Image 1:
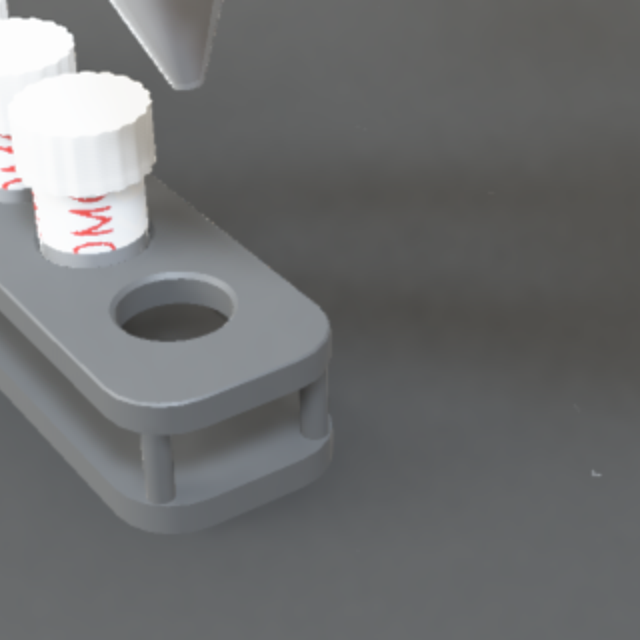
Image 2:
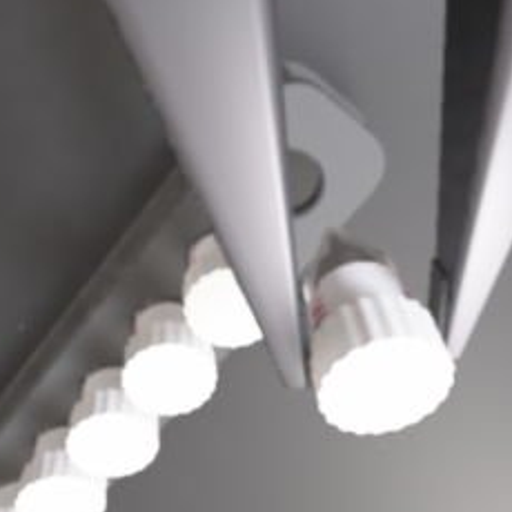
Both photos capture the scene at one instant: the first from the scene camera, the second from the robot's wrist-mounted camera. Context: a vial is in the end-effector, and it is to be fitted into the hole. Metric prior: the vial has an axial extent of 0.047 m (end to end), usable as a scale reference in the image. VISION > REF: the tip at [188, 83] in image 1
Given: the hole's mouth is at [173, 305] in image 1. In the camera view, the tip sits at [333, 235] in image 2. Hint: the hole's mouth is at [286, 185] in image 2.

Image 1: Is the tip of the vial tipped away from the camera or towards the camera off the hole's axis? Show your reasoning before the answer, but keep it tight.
If it were straight, the vial would be seen about 64° from end-on
It's seen about 67° from end-on
Its rear end leans 67 - 64 = 3° away from the camera, so its tip points towards the camera
Final answer: towards
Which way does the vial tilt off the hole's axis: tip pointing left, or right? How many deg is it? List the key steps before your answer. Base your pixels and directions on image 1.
Tip at [188, 83]
10 mm back along its center line: [175, 21]
If it were straight, that would be at [183, 21]
The difference has a component of 8.0 px left
At about 6.74 px/mm, that's 8.0 / 6.74 = 1.2 mm
Its rear end leans asin(1.2 / 10) = 7° that way, so its tip points right
Final answer: 7 deg right
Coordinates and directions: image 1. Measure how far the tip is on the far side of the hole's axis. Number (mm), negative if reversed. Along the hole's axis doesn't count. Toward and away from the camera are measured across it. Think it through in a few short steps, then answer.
Image 1: tip at [188, 83], hole at [173, 305]
Image 2: tip at [333, 235], hole at [286, 185]
Let g be the gap along the axis, d the offset away from image 1's camera, and s the offset to the right in image 1
s ≈ 5.1 mm
In image 1 it looks 33.3 mm out along the axis: 0.84 g + 0.54 d - 0.01 s = 33.3
In image 2 it looks 6.0 mm across the axis (right is positive): -1.0 d - 0.07 s = 6.0
Solving: g = 43.8 mm, d = -6.4 mm
Final answer: -6.4
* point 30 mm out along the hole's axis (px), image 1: [160, 146]
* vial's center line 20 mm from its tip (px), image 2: [353, 292]
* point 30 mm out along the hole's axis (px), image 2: [304, 236]
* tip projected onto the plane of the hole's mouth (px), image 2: [301, 160]
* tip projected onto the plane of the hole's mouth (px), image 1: [205, 324]
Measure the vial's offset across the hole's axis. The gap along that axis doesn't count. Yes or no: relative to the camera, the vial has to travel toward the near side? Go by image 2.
No
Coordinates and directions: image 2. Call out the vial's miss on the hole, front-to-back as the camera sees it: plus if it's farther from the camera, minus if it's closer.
-5.3 mm
